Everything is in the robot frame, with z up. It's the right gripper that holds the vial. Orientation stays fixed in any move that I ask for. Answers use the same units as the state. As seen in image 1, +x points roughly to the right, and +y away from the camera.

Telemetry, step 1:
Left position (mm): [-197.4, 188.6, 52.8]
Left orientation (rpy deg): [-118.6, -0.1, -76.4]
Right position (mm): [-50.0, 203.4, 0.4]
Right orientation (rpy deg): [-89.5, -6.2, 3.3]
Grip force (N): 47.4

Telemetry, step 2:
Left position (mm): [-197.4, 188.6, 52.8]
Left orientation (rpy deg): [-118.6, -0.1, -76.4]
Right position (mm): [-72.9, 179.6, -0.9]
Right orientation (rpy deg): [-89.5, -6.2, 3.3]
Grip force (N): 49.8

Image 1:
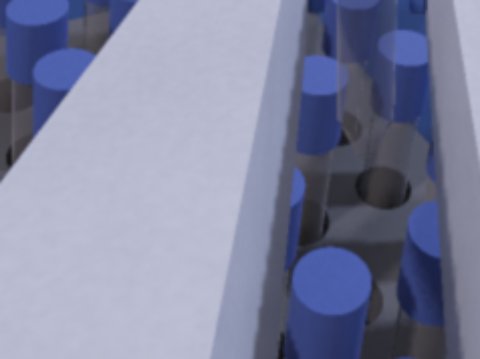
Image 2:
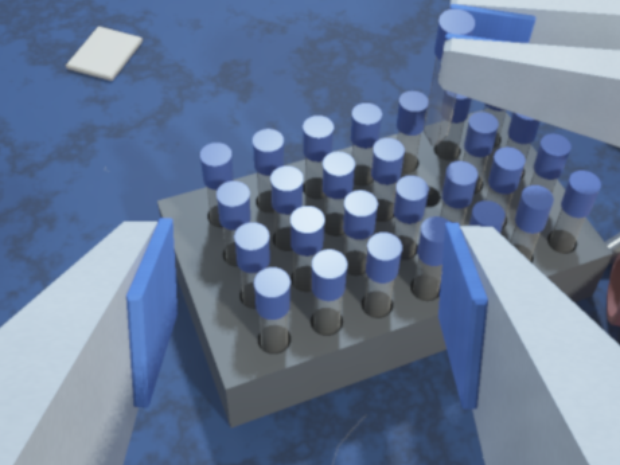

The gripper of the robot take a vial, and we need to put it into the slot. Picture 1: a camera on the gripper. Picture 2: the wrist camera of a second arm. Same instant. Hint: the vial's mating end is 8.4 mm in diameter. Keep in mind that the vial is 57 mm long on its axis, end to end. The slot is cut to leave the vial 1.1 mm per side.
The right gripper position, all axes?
[-72.9, 179.6, -0.9]
